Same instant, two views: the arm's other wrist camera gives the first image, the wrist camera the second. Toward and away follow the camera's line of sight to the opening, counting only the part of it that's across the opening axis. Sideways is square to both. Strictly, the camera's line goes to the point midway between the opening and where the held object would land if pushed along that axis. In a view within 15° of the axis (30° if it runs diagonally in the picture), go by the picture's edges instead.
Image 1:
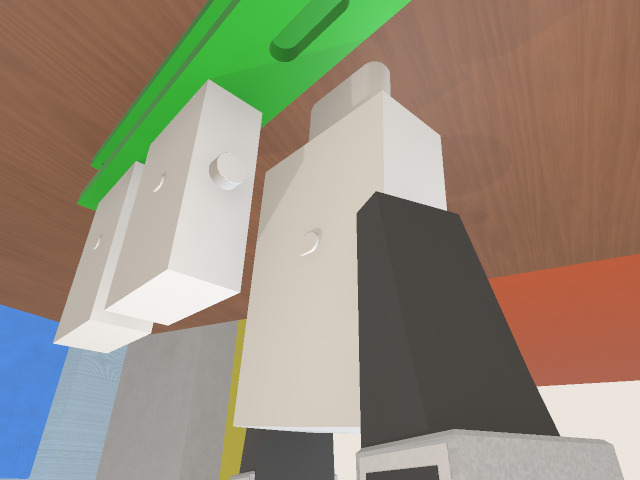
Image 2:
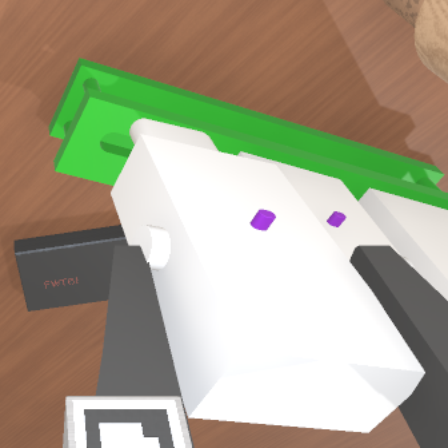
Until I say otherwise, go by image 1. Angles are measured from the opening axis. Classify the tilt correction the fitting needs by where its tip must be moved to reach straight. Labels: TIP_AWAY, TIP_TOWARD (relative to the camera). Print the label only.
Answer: TIP_AWAY
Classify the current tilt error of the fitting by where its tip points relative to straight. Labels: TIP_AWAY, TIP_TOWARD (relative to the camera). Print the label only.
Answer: TIP_TOWARD
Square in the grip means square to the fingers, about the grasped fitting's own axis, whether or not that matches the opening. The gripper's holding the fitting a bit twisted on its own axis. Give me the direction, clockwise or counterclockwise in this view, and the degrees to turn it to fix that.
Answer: Counterclockwise, 18°
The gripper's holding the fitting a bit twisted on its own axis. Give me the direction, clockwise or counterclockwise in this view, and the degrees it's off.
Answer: Clockwise, 18°
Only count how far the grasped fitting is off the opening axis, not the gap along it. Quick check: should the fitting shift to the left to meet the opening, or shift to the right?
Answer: It should shift to the left.
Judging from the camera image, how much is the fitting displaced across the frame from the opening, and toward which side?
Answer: 10.4 mm toward the right
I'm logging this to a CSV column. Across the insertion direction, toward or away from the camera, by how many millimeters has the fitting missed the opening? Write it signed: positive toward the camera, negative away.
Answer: -9.3
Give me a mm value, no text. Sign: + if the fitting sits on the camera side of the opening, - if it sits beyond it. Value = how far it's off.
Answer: -9.3
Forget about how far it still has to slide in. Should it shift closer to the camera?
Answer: Yes
